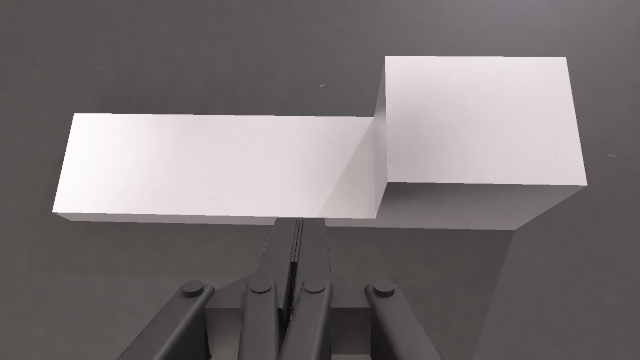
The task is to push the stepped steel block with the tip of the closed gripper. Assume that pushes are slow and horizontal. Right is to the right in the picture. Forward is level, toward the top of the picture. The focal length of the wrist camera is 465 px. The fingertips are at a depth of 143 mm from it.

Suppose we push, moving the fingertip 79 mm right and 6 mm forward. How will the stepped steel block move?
It slides along with almost no turn.

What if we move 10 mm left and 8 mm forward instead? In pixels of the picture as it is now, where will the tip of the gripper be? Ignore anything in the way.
(268, 212)

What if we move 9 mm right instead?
(331, 236)
